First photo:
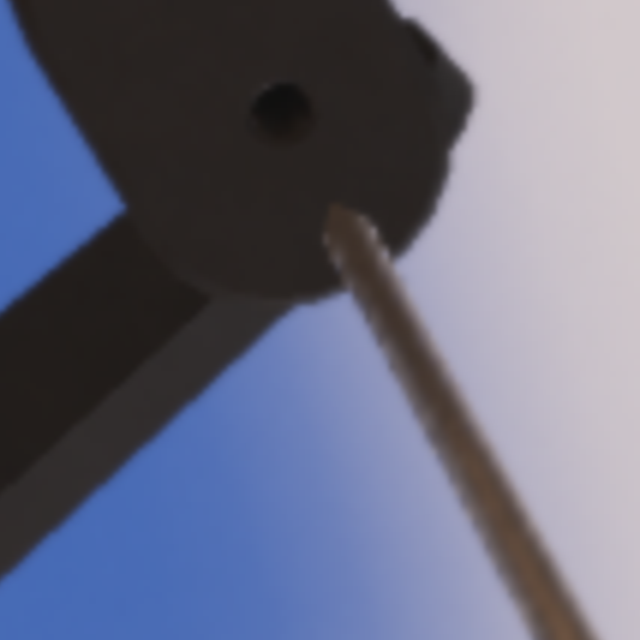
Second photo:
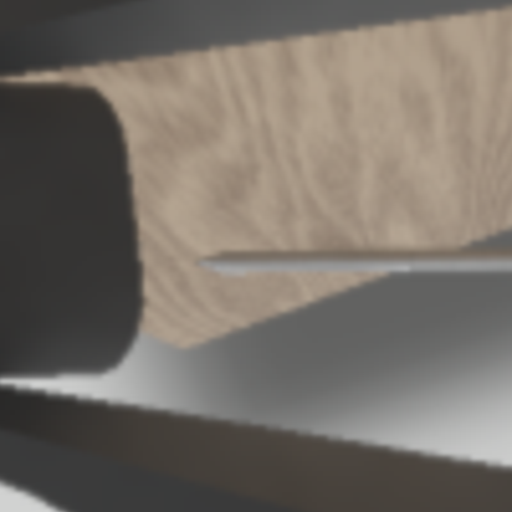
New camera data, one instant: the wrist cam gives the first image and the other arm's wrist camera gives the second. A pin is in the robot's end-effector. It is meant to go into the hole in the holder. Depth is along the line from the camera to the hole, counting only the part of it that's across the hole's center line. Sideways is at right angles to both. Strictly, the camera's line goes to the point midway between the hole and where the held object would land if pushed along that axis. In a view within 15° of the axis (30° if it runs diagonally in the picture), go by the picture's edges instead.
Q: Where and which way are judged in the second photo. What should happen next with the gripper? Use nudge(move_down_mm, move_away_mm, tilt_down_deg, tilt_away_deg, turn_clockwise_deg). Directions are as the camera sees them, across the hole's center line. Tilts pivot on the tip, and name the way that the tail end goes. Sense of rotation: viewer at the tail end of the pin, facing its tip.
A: nudge(0.0, 0.0, 0, 0, 0)
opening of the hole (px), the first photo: (282, 112)
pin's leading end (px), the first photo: (333, 207)
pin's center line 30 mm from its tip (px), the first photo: (516, 547)
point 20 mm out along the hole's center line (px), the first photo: (383, 299)
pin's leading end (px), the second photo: (196, 262)
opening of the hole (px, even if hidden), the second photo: (90, 263)
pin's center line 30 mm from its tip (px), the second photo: (466, 258)
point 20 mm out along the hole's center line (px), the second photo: (284, 260)
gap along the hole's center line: 10.7 mm
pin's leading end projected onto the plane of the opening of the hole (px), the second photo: (90, 263)
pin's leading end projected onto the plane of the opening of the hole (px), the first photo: (282, 112)
